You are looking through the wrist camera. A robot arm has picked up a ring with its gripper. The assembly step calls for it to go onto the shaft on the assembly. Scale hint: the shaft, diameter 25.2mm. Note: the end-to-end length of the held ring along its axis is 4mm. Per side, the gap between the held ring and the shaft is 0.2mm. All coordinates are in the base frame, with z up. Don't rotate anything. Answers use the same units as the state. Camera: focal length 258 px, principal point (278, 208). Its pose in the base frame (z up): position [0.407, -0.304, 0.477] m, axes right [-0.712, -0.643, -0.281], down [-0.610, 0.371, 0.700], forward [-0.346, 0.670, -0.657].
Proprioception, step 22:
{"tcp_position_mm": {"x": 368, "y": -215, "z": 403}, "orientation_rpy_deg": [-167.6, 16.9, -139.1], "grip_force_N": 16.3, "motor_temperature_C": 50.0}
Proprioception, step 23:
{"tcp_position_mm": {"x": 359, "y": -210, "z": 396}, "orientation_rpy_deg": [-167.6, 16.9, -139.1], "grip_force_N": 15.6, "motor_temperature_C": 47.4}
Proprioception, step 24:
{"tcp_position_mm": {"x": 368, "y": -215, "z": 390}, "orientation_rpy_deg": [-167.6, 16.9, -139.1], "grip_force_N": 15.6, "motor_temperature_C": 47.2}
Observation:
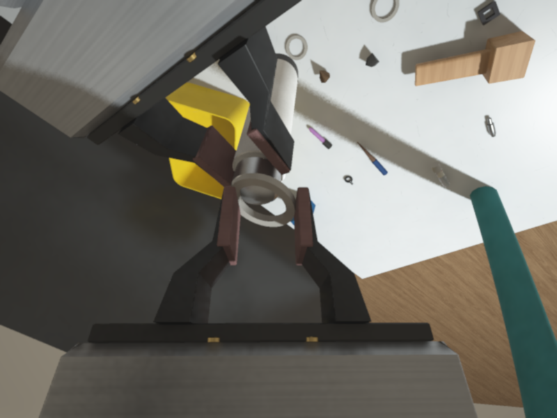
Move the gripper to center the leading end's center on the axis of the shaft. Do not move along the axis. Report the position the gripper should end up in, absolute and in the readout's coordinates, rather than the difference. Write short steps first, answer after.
Now at {"x": 368, "y": -215, "z": 390}
Move by {"x": 4, "y": 4, "z": 1}
x: 368 + 4 = 372
y: -215 + 4 = -211
z: 390 + 1 = 391
Answer: {"x": 372, "y": -211, "z": 391}
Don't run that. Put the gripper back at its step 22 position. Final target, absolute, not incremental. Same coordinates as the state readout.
{"x": 368, "y": -215, "z": 403}
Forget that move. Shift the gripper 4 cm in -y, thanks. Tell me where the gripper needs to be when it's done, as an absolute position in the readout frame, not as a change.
{"x": 368, "y": -255, "z": 390}
